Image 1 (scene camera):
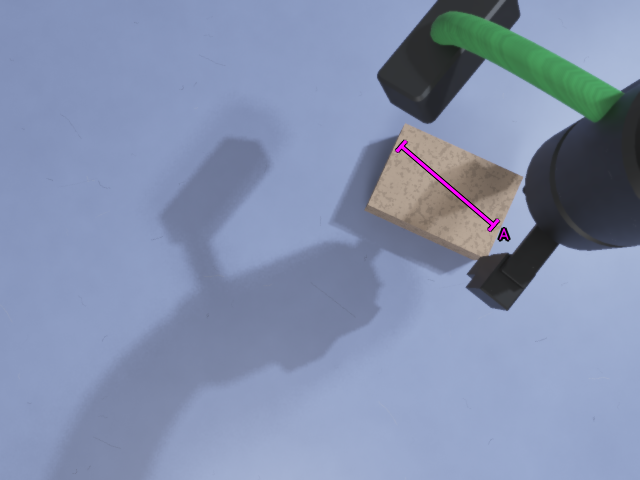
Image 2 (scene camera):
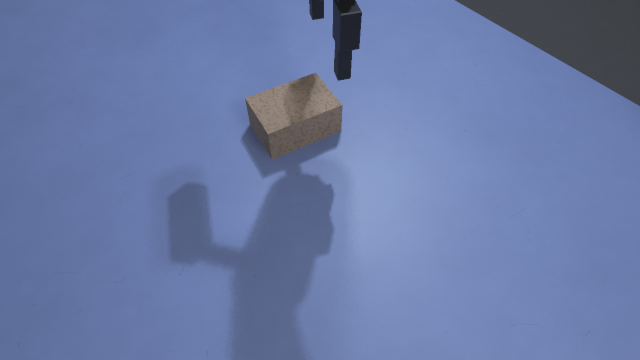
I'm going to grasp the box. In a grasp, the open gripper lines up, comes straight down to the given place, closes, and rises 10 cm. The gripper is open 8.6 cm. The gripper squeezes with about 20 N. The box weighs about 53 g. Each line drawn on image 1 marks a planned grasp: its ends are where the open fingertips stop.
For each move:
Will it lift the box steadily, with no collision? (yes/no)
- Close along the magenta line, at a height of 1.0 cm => no
